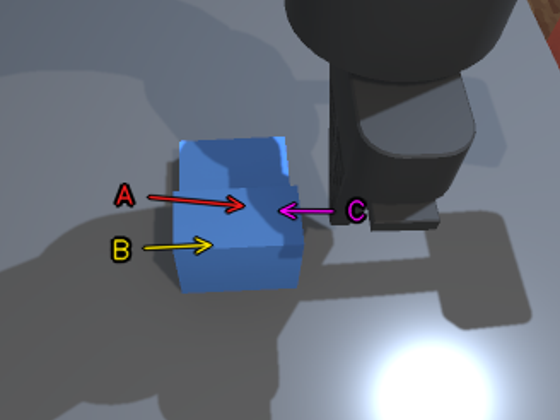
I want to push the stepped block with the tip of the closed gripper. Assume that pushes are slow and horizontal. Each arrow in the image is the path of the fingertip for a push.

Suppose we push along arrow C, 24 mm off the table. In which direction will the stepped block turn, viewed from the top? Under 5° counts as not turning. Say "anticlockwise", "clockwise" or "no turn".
no turn
